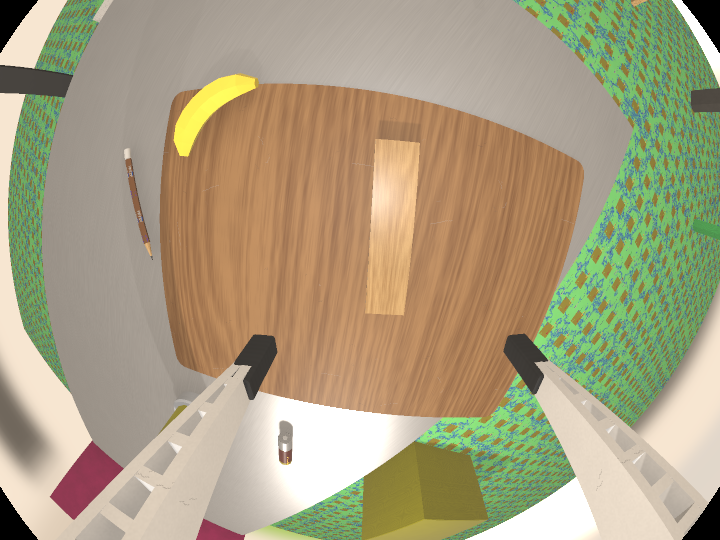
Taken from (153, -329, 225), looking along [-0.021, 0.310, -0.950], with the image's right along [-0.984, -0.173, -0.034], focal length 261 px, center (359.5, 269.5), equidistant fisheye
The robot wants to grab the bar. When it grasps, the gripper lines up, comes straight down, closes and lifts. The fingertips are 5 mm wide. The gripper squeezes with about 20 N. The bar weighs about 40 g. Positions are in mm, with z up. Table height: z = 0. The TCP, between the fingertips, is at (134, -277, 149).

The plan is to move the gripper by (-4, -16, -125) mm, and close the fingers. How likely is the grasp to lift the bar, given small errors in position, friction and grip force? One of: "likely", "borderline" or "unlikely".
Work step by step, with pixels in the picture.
Open fingertips: (334, 238) and (443, 240)
Their height above the table: 24 mm
Way in: clear.
Between the pads: nothing. They close 12 mm short of it.
Answer: unlikely
